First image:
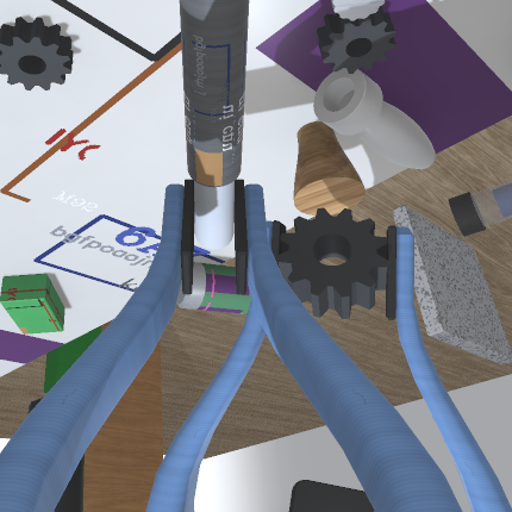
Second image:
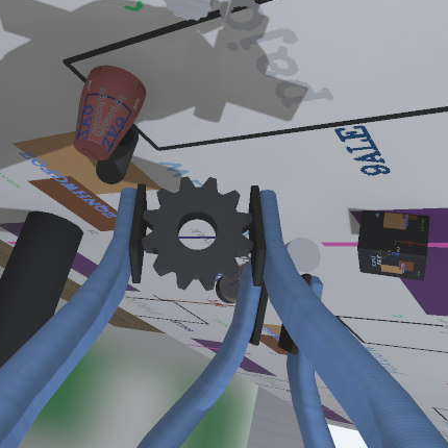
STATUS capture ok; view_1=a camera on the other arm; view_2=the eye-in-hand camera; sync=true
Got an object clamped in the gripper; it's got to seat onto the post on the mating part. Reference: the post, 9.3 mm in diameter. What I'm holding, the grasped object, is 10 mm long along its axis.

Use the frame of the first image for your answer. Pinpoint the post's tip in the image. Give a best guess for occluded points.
(214, 233)

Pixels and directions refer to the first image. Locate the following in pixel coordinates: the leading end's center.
(332, 249)

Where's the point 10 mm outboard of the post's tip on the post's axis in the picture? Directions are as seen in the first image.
(214, 256)

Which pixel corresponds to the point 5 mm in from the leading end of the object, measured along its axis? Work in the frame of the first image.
(332, 261)

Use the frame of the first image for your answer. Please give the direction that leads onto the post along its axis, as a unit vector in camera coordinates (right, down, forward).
[0.00, -0.68, -0.73]

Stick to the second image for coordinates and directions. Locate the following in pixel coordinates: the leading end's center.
(197, 237)

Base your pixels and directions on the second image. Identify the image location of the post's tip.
(303, 254)

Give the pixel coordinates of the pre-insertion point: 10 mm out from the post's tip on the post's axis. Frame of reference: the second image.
(318, 247)

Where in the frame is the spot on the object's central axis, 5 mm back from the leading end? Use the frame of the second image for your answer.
(197, 233)

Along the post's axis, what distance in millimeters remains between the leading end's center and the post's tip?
2 mm

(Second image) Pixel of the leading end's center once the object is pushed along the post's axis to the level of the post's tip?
(195, 239)

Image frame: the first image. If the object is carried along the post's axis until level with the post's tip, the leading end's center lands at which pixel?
(333, 243)

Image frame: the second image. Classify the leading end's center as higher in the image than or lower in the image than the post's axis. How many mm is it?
Higher, 3 mm

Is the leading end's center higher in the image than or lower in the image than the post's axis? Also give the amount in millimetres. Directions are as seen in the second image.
Higher, 3 mm

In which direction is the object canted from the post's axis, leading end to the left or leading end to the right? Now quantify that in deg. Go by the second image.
Right, 10 deg

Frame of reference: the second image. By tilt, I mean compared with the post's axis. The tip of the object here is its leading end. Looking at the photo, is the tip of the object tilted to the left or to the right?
To the right.

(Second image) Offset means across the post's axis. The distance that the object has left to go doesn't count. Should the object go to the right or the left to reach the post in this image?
The right

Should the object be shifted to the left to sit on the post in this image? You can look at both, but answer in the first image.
Yes
